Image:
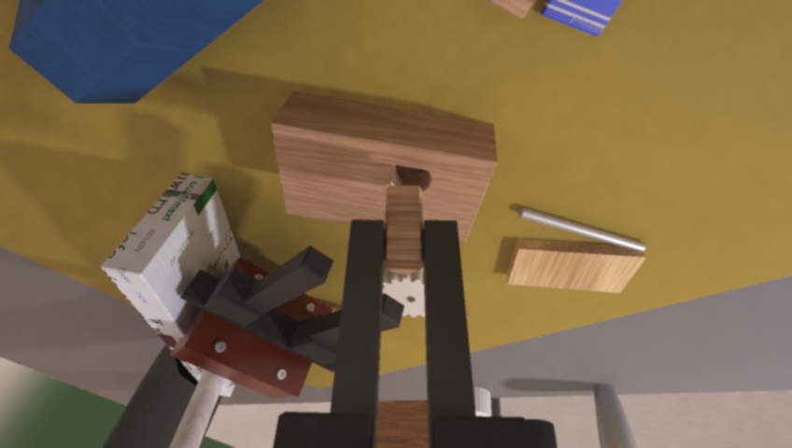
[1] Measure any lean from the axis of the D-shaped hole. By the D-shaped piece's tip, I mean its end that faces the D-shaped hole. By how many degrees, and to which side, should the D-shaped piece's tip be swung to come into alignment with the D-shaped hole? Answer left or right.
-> 7 degrees, right

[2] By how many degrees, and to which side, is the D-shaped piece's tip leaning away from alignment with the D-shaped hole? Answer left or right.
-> 7 degrees, left

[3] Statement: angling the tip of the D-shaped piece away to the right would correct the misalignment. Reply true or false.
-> true

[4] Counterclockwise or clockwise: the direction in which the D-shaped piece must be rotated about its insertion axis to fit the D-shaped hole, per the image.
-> clockwise

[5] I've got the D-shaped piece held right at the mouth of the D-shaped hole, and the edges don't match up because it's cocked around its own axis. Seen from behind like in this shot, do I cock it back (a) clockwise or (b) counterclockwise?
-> a

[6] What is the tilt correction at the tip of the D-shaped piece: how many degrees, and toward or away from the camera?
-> 8° away from the camera

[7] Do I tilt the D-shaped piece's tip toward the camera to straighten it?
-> No.

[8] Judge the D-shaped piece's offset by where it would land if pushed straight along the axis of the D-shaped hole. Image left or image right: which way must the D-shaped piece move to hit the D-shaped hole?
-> Image right
